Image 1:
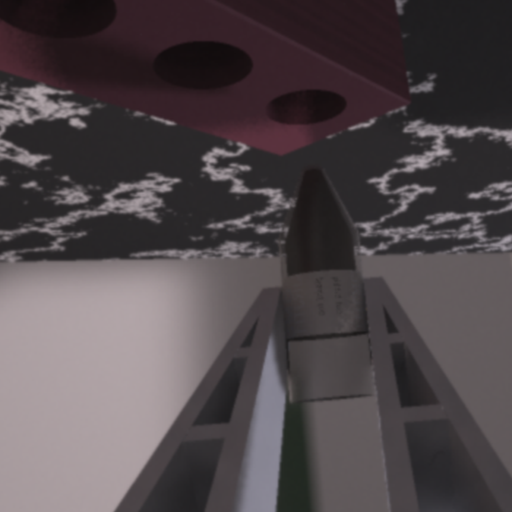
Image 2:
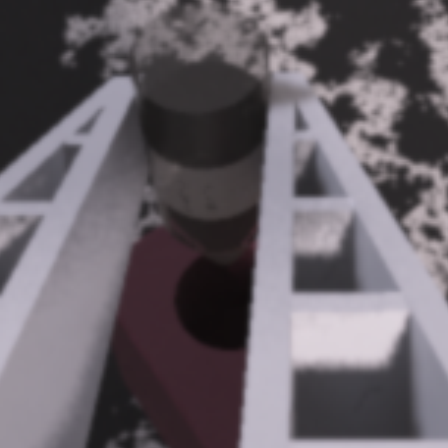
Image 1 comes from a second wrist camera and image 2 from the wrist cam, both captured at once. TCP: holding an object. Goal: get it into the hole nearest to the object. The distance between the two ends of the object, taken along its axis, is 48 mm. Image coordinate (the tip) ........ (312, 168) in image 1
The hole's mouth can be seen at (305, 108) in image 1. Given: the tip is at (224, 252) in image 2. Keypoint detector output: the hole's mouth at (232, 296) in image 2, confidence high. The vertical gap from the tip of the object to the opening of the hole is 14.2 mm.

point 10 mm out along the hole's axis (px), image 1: (310, 149)
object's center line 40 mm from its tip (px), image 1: (329, 355)
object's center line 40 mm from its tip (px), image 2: (204, 96)
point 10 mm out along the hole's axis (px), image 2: (227, 266)
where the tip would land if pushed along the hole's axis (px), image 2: (231, 295)
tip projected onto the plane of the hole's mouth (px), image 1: (306, 108)
